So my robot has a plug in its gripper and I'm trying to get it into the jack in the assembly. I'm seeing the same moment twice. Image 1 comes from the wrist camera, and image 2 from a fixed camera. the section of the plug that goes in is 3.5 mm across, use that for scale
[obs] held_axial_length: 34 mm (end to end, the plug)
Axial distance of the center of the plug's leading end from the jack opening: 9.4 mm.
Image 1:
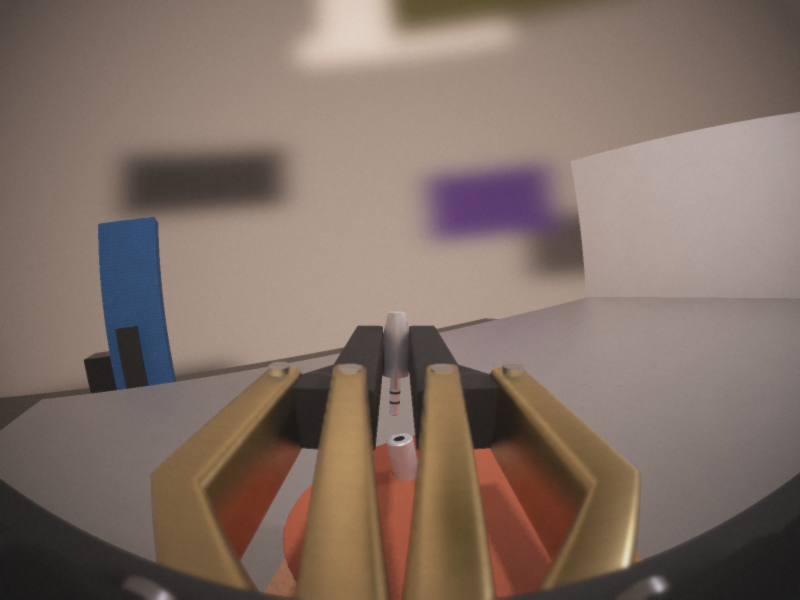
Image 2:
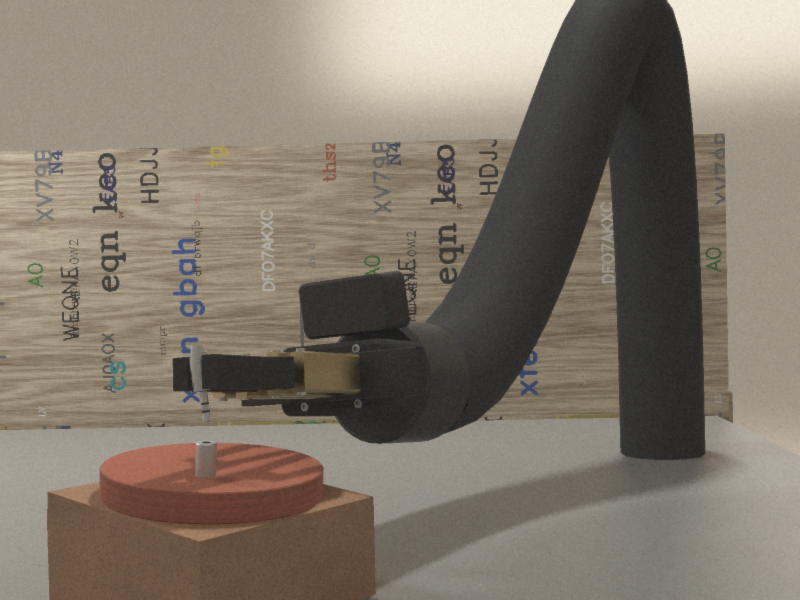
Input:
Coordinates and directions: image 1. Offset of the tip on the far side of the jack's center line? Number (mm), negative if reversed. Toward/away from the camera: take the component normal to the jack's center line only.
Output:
0.0

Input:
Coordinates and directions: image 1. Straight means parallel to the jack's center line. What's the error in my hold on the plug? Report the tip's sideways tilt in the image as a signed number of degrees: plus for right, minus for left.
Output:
-12°

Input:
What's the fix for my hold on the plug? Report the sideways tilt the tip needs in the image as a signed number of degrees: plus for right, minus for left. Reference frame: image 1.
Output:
12°
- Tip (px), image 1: (394, 414)
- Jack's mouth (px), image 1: (399, 438)
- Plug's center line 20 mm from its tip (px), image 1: (395, 356)
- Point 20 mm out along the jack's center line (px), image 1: (388, 385)
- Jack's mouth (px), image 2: (206, 442)
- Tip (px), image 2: (207, 421)
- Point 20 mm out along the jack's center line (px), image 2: (207, 398)
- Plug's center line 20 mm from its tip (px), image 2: (201, 377)
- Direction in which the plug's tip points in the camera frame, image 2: [0.13, 0.99, -0.03]
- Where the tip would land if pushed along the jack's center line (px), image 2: (206, 442)
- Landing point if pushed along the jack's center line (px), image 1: (399, 438)
